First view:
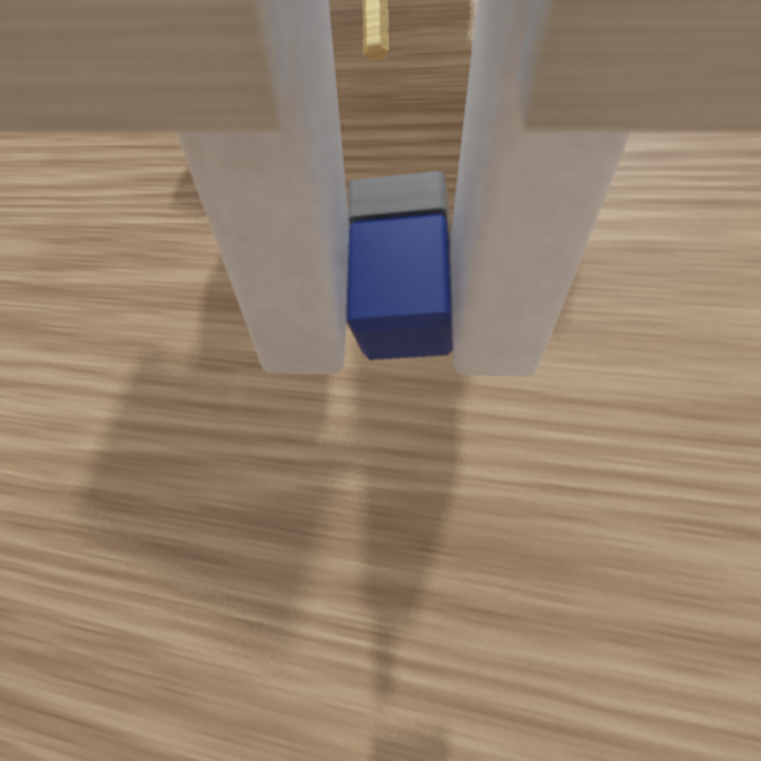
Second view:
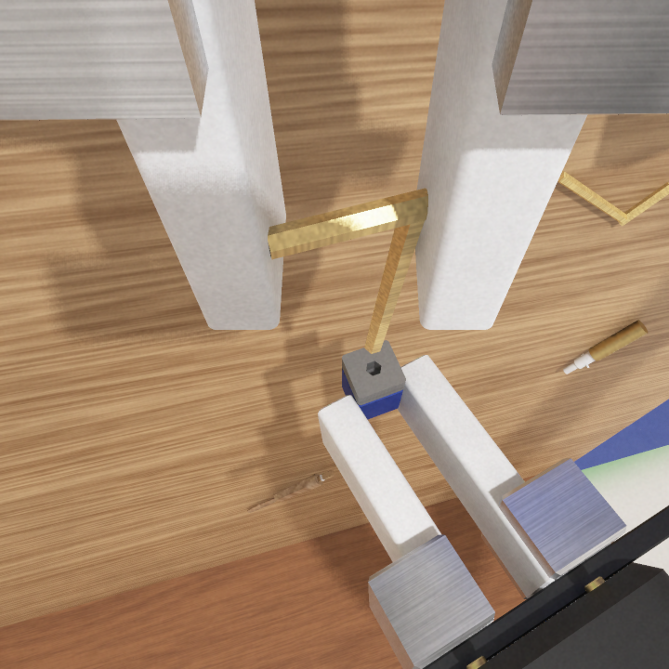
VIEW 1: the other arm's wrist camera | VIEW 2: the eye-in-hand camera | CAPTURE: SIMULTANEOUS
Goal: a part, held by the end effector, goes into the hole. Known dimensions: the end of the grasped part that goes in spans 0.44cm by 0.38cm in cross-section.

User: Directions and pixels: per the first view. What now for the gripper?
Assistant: Swing the part's rear end 6° to the far side, pivoting on its tip. Twist it 4° counterclockwise, as seen from its rear end. Move the part 4 mm right and 4 mm to the far side. Then guide it straight in.
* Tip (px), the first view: (376, 53)
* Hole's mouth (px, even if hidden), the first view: (401, 202)
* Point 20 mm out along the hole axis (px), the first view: (400, 100)
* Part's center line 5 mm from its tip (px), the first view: (375, 27)
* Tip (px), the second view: (373, 345)
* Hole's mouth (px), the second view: (373, 368)
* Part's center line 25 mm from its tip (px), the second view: (385, 304)
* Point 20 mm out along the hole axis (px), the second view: (377, 337)
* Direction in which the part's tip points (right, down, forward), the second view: [-0.03, 0.34, 0.94]
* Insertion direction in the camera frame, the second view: [0.01, 0.43, 0.90]
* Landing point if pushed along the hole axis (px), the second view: (368, 385)
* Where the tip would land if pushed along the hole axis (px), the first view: (375, 188)
